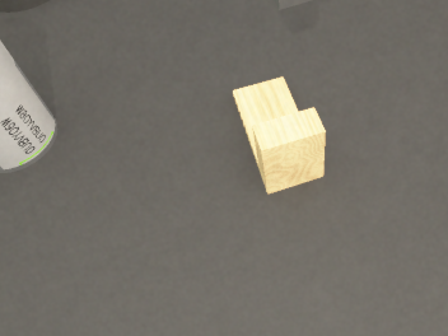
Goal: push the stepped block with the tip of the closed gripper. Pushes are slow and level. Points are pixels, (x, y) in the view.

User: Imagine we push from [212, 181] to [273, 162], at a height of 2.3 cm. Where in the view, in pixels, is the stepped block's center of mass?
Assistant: [282, 140]

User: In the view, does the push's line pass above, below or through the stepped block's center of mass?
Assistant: Below it

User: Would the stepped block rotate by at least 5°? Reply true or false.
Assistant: true
